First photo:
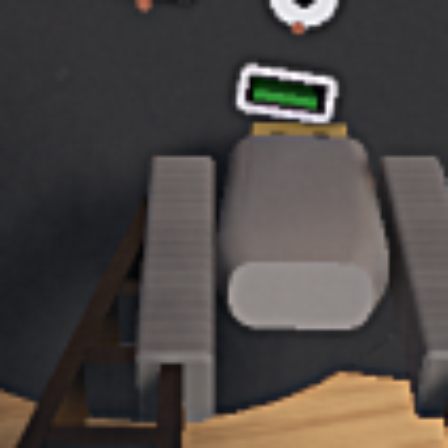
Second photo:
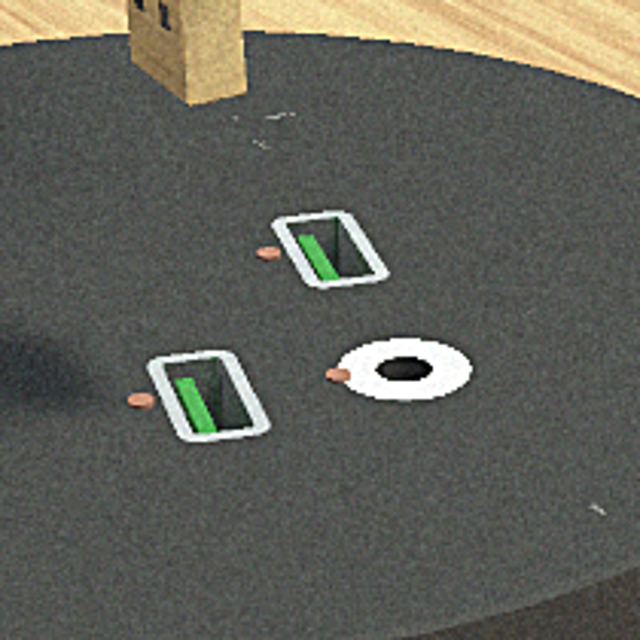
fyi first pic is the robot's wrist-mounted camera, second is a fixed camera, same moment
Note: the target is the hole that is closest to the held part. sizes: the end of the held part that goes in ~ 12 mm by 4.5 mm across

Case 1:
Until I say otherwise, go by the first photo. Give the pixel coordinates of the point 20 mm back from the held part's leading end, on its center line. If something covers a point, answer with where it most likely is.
(299, 189)

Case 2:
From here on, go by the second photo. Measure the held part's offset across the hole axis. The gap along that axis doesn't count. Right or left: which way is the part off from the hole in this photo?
It's off to the left.

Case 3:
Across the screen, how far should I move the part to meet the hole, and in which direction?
0.8 mm to the right

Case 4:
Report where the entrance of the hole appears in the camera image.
(207, 395)

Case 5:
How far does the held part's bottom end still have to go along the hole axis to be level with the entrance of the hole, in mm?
25.5 mm

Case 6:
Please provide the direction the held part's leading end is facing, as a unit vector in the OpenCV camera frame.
[0.12, 0.85, 0.51]

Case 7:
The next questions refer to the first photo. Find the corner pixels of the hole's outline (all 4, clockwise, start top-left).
(248, 72), (329, 85), (323, 115), (243, 103)

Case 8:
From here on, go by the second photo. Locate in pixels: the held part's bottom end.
(188, 79)

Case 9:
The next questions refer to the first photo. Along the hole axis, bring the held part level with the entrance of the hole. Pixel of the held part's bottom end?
(286, 99)

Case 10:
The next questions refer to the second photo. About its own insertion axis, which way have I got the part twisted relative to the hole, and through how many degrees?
Counterclockwise, through 8.8 degrees.

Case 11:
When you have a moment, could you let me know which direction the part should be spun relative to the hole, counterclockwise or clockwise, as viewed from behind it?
Clockwise

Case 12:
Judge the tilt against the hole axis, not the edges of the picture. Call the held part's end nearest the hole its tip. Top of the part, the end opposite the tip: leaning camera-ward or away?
Away

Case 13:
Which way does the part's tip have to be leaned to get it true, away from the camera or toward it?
Away

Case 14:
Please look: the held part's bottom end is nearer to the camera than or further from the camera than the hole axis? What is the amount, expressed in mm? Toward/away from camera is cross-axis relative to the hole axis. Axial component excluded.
0.2 mm nearer

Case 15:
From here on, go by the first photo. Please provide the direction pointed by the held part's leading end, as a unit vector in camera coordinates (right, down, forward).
[0.07, -0.35, 0.94]

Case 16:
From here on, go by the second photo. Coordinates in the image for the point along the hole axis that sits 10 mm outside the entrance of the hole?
(204, 275)

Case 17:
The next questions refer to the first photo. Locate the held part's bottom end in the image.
(298, 139)

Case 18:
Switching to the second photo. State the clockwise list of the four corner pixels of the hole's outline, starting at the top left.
(160, 364), (220, 356), (256, 427), (193, 436)

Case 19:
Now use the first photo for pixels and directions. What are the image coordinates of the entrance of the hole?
(286, 94)

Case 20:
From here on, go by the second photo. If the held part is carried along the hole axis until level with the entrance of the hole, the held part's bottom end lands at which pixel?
(197, 396)

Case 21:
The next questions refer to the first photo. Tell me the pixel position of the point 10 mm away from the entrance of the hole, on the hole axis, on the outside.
(291, 108)

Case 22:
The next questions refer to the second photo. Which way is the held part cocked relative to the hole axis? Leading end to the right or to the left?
right
